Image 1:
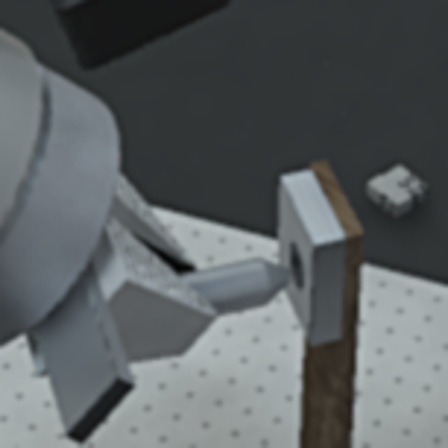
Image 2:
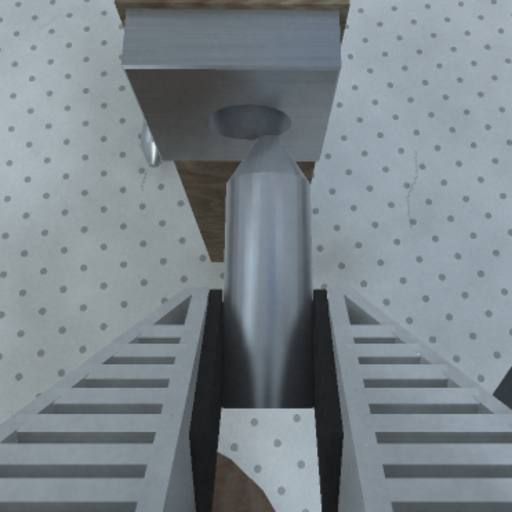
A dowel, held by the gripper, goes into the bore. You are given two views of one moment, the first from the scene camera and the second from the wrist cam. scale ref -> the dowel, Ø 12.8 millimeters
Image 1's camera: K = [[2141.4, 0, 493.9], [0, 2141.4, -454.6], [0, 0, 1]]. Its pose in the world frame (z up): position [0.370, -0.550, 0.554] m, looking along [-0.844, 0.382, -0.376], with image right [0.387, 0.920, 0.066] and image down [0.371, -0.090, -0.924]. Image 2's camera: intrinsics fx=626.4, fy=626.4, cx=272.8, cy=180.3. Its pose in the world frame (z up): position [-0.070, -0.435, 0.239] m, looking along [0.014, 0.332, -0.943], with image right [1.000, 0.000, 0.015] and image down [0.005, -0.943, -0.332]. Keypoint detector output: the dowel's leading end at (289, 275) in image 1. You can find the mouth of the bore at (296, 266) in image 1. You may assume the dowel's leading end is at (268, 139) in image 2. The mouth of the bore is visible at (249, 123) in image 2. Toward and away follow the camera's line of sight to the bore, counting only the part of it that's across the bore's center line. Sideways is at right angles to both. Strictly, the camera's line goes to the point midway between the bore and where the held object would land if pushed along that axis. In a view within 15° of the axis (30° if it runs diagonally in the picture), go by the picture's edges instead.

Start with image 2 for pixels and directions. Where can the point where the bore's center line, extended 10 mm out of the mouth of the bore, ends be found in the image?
(248, 182)
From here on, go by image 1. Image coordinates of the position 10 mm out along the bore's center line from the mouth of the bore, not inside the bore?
(261, 274)
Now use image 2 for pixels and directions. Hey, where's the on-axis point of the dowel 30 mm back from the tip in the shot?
(267, 336)
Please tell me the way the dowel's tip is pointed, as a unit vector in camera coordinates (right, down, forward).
[0.00, -0.94, 0.33]
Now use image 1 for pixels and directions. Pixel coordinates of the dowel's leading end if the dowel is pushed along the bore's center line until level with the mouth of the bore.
(300, 272)
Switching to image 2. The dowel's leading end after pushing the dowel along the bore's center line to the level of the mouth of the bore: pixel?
(268, 122)
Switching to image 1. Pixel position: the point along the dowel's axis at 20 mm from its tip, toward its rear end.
(218, 291)
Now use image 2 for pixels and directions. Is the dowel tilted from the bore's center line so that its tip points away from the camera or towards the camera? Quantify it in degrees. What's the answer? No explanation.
0 degrees
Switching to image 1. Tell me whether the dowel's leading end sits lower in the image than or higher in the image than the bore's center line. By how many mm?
Lower, 1.8 mm
